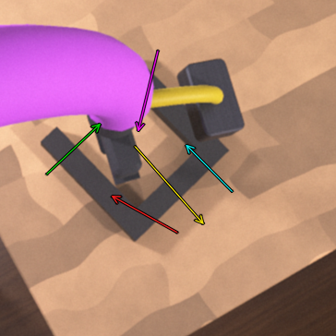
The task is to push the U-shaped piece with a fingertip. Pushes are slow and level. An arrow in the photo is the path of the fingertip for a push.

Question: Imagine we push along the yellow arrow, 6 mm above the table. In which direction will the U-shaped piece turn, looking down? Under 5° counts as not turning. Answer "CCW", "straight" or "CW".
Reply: straight
